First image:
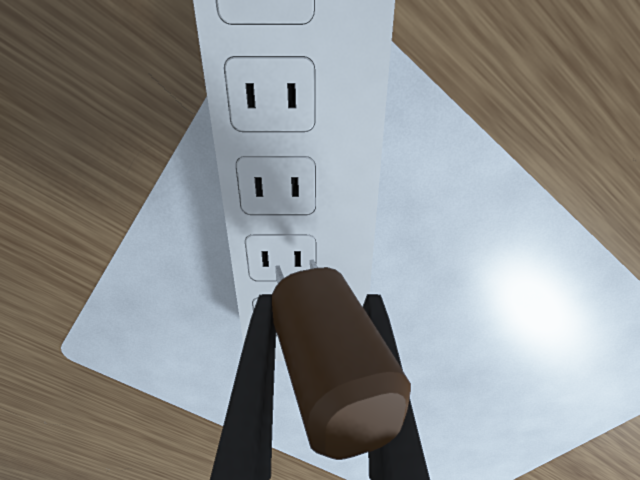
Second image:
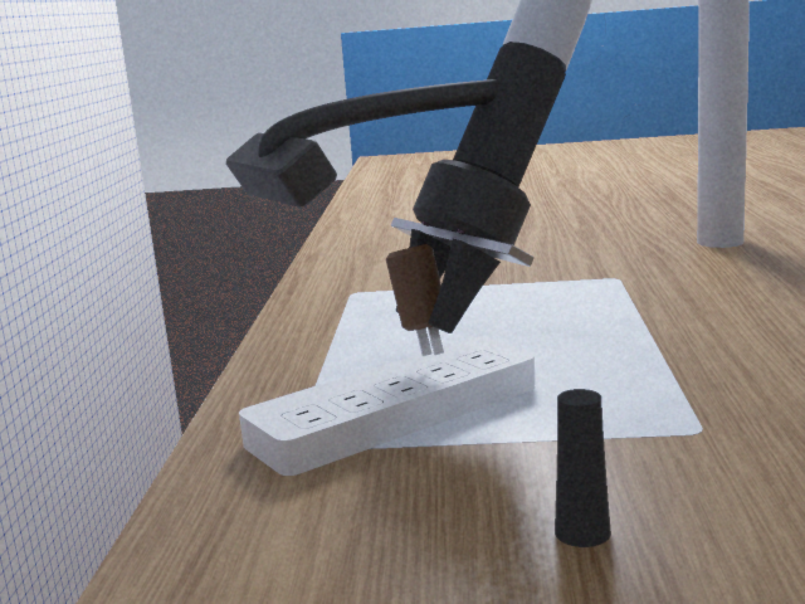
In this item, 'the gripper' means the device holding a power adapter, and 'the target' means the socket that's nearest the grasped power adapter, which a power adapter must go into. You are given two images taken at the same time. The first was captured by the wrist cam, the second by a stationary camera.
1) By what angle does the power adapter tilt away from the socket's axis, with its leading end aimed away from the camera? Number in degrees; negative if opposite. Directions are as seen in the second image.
-15
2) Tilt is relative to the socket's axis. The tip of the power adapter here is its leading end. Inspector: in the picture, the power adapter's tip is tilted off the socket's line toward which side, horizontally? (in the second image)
Right
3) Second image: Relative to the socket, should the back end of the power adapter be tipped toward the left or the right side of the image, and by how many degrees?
Toward the right side, 10 degrees
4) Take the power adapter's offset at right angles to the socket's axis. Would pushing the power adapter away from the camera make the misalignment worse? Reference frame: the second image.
Yes
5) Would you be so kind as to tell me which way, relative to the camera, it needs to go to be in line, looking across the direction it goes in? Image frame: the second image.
Toward the camera
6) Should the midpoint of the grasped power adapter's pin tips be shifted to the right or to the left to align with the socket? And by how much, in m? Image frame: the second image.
Right, 0.0050 m
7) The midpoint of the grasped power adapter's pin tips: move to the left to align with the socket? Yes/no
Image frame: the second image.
No
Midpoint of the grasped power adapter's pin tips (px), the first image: (294, 269)
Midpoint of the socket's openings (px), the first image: (281, 258)
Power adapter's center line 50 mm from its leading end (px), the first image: (344, 379)
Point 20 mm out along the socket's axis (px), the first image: (276, 290)
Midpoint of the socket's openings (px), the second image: (442, 372)
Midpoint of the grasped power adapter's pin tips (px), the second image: (433, 354)
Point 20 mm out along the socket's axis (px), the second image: (440, 340)
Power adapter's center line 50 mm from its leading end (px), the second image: (413, 271)
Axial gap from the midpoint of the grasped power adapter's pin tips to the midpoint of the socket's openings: 0.0100 m
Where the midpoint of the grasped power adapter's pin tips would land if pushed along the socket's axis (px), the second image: (434, 370)
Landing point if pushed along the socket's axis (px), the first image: (296, 254)
